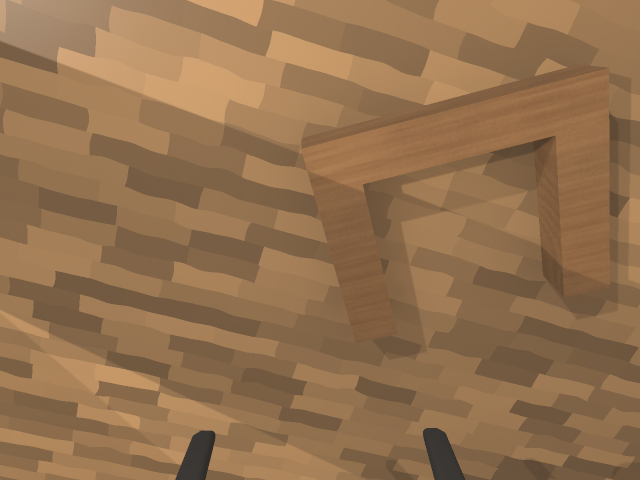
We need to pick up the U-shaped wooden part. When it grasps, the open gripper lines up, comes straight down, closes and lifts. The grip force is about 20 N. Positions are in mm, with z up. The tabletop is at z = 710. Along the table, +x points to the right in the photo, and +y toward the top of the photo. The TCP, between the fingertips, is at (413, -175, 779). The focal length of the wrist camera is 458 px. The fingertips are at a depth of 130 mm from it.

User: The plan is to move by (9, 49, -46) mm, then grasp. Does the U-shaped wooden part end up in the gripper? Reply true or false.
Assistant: false

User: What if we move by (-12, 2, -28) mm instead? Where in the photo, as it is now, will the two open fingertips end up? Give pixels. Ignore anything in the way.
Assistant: (196, 364) and (370, 362)

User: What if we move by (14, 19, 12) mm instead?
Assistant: (255, 414) and (496, 412)

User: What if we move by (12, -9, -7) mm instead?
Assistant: (263, 437) and (455, 435)

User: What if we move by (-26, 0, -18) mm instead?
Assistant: (147, 389) and (331, 387)

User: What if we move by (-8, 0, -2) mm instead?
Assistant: (189, 430) and (394, 428)

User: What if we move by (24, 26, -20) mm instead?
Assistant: (301, 318) and (497, 316)

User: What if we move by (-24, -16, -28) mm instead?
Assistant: (167, 404) and (334, 402)
